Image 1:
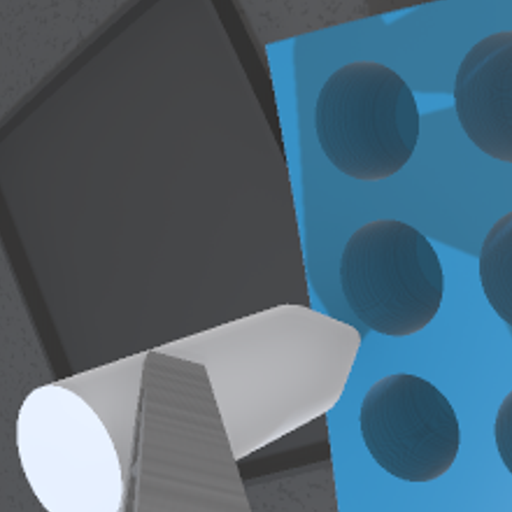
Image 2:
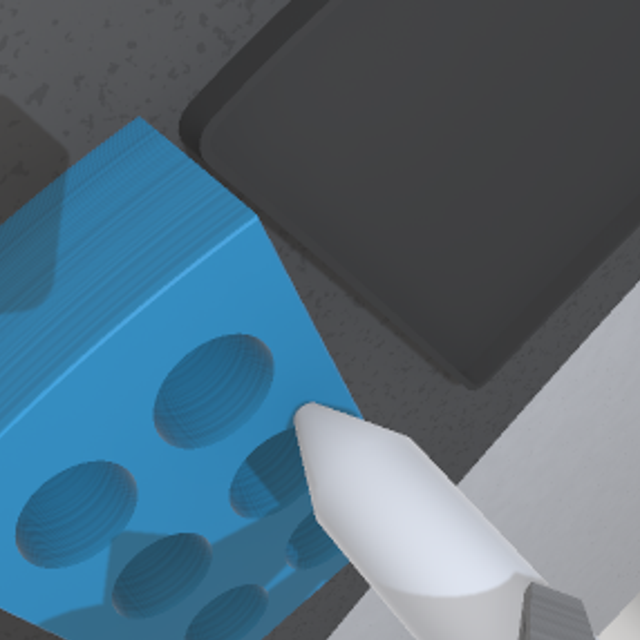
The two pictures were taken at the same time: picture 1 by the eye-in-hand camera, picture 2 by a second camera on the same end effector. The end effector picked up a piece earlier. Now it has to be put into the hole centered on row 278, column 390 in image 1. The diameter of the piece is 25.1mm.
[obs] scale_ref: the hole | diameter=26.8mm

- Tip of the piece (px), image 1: [348, 338]
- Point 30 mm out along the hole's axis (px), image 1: [318, 306]
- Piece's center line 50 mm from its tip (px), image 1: [216, 396]
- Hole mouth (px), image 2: [279, 473]
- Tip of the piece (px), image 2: [306, 414]
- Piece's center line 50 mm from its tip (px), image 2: [451, 578]
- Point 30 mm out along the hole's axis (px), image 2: [356, 562]
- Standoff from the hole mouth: 1.8 mm
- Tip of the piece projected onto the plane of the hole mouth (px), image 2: [301, 409]
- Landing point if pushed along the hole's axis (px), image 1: [352, 336]
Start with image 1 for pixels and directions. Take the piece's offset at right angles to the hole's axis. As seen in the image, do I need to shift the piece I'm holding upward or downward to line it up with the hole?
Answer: upward
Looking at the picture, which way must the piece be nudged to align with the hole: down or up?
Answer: Up
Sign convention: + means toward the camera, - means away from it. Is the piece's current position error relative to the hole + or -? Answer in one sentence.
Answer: The error is -.
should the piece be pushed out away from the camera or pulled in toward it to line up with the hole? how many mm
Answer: pulled in toward the camera, 16.0 mm
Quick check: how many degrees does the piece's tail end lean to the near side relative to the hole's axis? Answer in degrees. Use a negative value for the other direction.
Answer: 2
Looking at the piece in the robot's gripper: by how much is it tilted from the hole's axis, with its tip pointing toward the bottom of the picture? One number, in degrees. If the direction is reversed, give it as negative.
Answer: 1
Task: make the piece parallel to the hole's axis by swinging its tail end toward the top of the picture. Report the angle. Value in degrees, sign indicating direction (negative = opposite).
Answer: -1
